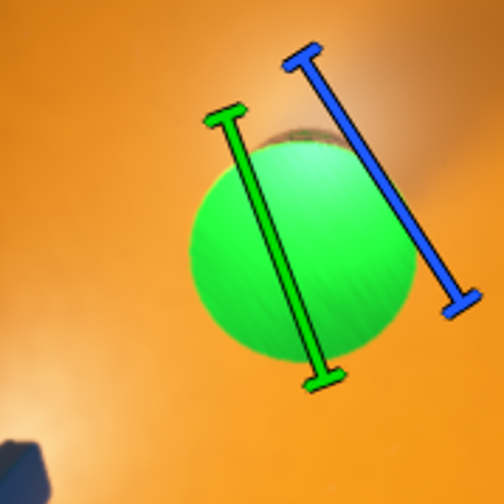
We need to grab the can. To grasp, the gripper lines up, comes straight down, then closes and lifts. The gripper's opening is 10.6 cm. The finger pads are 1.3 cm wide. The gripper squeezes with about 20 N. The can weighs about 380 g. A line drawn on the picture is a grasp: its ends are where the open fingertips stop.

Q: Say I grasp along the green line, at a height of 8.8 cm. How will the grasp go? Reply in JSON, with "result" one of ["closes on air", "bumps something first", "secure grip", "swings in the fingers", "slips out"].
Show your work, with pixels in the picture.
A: Open fingertips: (225, 115) and (324, 380)
Way in: clear.
The fingers overlap it by 2.2 cm from their tips.
Width at the pads: 7.3 cm
Once gripped, the pads press on it head-on.
Weight: about 380 g
Center of mass: (306, 224), 1.1 cm horizontally from the middle of where it's gripped
The pads can hold that.
Answer: {"result": "secure grip"}
